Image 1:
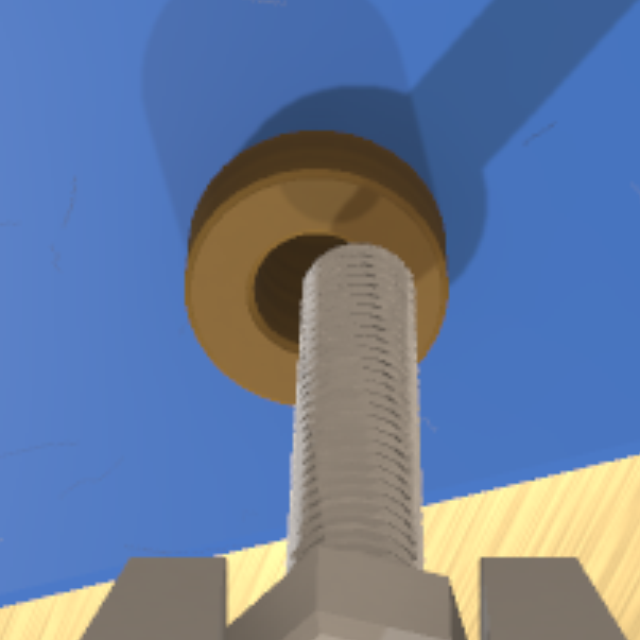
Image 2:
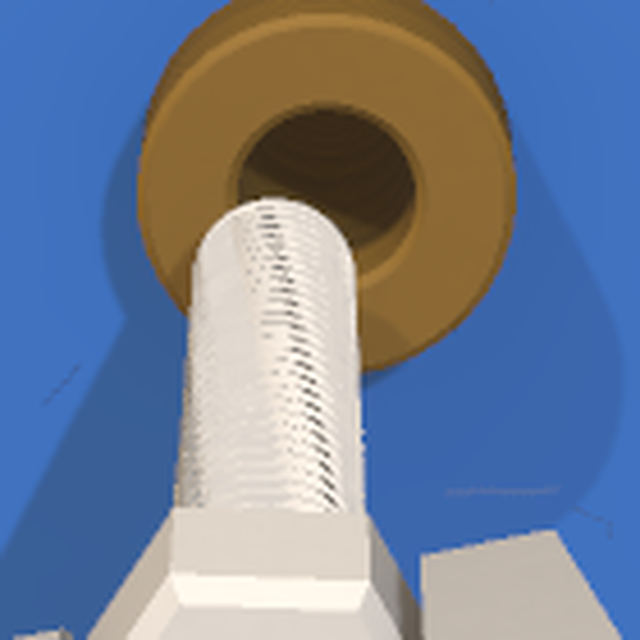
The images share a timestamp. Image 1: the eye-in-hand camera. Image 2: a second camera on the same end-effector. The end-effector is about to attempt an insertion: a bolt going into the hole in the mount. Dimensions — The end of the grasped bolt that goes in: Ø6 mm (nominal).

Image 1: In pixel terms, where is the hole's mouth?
(316, 293)

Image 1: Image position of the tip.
(358, 292)

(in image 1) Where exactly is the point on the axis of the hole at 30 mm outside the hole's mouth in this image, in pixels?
(307, 606)

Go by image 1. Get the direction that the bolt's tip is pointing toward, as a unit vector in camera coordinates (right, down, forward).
[0.01, -0.32, 0.95]

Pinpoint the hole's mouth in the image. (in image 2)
(326, 200)

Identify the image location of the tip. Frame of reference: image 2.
(274, 273)

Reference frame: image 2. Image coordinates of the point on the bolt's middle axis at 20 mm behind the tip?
(269, 484)

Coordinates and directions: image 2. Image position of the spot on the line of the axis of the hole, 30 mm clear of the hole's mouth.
(323, 518)

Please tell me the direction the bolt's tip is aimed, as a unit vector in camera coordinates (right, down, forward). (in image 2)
[0.01, -0.19, 0.98]

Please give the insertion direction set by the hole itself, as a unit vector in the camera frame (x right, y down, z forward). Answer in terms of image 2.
[0.02, -0.19, 0.98]

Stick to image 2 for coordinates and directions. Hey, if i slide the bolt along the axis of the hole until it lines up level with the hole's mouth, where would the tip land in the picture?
(275, 248)

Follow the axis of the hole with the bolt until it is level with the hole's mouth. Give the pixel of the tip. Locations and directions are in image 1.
(358, 268)

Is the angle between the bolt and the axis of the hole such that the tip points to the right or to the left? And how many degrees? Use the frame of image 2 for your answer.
0.4° left

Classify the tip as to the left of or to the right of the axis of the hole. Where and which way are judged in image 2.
left

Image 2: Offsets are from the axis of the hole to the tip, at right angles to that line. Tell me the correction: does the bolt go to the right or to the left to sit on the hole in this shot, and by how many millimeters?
To the right, 2 millimeters
